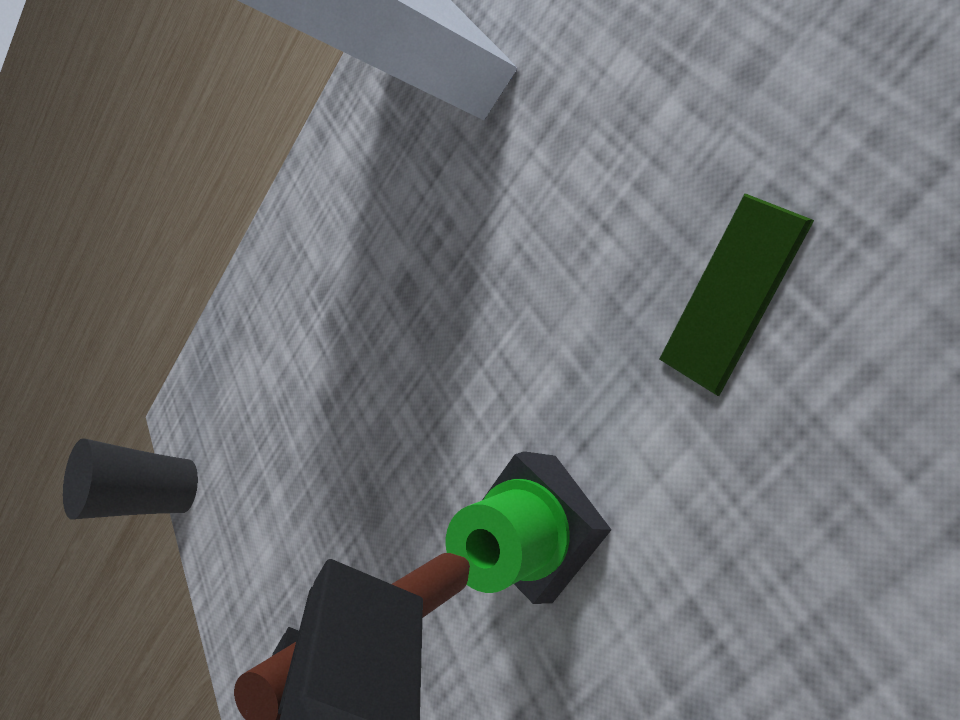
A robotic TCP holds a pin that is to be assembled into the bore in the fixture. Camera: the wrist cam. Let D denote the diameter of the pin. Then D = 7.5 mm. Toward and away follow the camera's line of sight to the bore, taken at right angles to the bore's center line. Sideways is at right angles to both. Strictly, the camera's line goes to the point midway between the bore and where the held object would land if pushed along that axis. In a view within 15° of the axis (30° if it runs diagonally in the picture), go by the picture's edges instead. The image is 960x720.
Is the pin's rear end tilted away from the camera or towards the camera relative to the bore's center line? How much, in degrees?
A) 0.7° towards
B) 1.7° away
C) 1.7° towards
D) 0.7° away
C
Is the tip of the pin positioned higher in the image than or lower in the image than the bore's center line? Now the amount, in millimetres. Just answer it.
1.1 mm lower
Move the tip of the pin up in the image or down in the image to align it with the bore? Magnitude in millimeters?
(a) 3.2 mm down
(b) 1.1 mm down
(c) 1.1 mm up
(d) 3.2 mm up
c
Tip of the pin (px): (462,565)
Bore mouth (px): (482,548)
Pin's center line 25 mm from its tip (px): (387,614)
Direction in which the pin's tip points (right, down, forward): [0.46, -0.11, 0.88]
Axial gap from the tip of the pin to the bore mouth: 9.2 mm
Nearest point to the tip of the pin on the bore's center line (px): (457,560)
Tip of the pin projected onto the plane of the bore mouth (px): (487,552)
